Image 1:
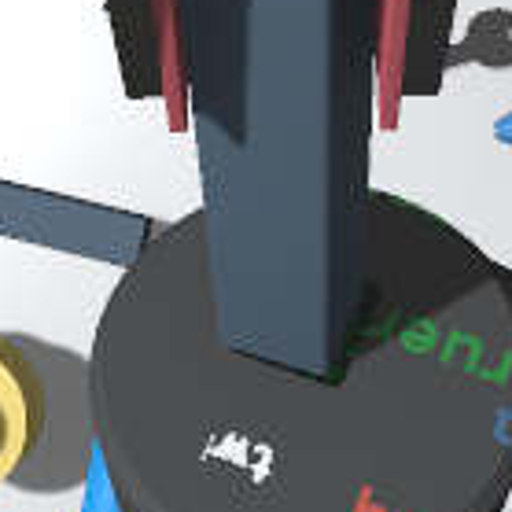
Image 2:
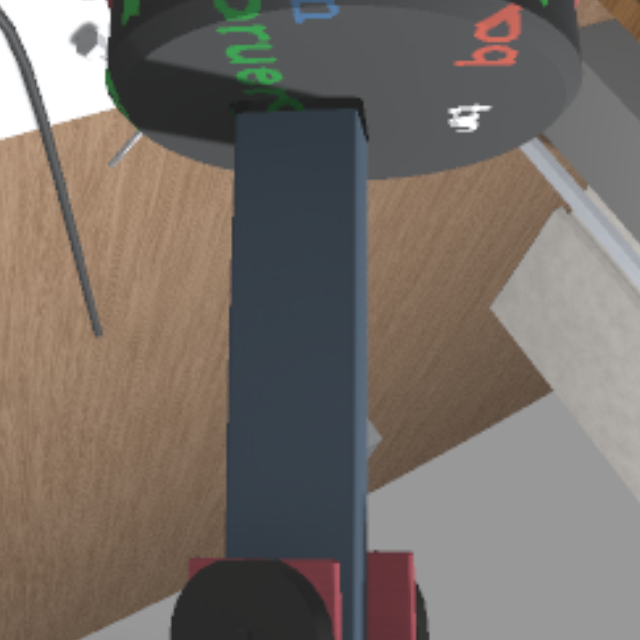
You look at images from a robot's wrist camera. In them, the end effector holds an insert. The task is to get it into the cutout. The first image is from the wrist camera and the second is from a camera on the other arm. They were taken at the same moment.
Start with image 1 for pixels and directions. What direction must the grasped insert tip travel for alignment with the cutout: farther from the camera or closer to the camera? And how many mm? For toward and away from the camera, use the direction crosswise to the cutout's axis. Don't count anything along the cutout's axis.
Closer, 0.4 mm

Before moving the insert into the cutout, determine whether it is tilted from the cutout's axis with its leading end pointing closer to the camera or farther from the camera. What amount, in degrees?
Closer, 1°

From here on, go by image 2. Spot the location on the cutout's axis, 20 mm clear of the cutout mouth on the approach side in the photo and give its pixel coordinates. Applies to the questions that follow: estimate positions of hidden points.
(301, 268)

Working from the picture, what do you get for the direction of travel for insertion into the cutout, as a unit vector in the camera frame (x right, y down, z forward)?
[-0.01, -0.96, 0.28]

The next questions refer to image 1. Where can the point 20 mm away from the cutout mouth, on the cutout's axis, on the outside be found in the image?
(306, 242)

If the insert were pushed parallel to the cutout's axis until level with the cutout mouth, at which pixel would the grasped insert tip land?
(292, 313)

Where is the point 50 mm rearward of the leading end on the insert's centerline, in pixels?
(285, 86)

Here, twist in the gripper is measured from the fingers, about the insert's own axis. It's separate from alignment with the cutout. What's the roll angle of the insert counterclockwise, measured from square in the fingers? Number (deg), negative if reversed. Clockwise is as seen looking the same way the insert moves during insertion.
-20

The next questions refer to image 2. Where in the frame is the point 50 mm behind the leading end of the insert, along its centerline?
(299, 507)

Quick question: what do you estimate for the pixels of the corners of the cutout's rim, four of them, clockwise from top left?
(226, 101), (362, 95), (369, 143), (248, 148)

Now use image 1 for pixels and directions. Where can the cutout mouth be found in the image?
(304, 316)

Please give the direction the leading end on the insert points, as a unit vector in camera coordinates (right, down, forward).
[0.04, 0.42, 0.91]

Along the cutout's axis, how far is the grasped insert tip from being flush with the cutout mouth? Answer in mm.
0.5 mm

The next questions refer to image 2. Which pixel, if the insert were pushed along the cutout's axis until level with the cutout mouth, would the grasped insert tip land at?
(304, 128)

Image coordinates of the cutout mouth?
(301, 123)

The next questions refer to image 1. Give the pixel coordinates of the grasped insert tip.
(292, 312)

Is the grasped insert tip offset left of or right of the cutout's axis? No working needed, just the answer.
Left

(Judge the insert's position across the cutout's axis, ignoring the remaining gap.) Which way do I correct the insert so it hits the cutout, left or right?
right

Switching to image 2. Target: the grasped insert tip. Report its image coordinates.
(304, 131)

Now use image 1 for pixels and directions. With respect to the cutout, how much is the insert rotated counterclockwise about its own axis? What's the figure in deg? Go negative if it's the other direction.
2
